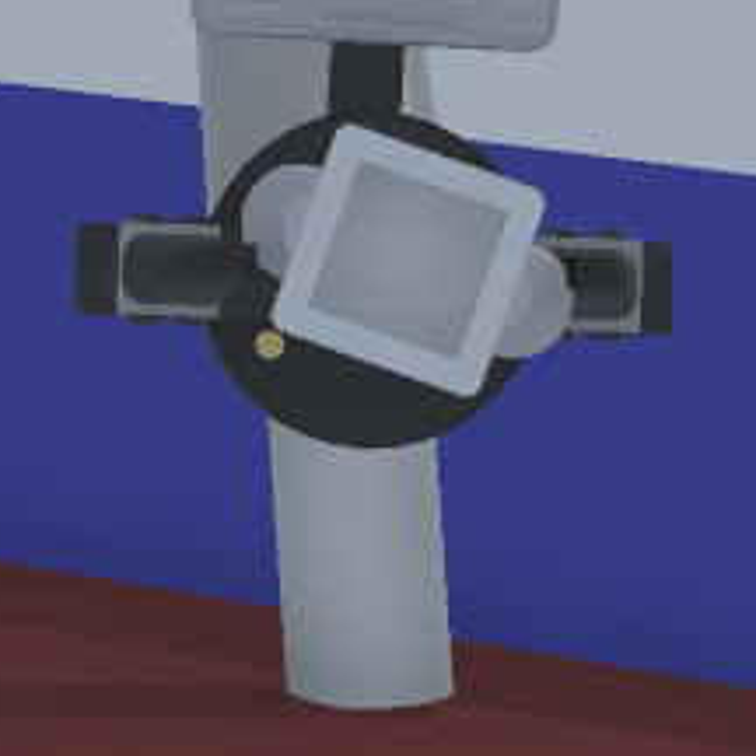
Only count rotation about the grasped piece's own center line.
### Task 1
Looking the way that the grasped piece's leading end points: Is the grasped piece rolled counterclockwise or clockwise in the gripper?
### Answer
Counterclockwise

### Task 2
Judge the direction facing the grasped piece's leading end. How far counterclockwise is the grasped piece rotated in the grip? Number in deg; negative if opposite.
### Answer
-17.9

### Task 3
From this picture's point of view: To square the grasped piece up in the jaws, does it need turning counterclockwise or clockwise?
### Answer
Counterclockwise
